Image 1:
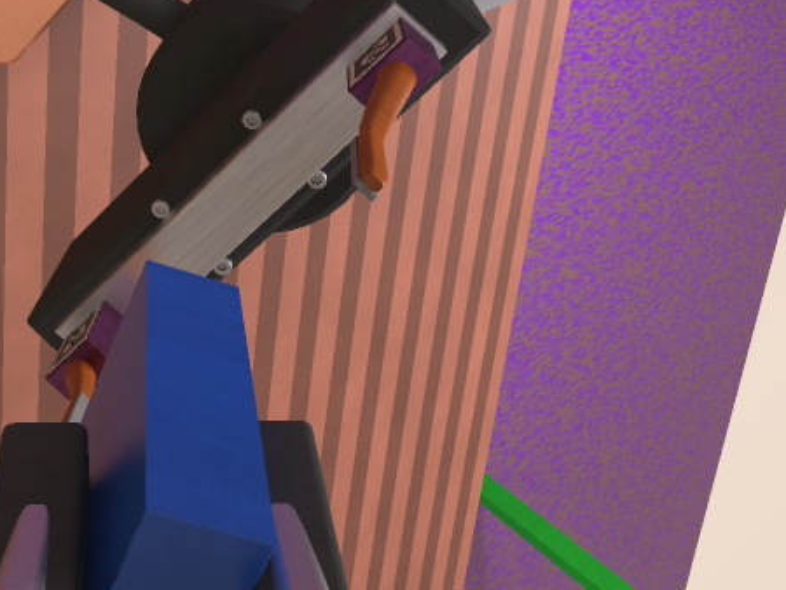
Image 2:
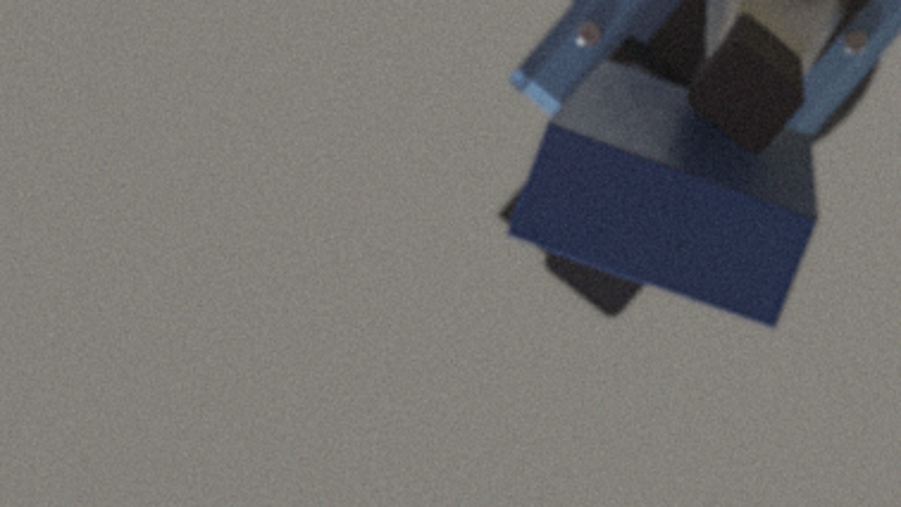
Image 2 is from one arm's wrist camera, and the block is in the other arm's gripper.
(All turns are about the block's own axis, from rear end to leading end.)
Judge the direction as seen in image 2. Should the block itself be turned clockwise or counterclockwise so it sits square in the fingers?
clockwise
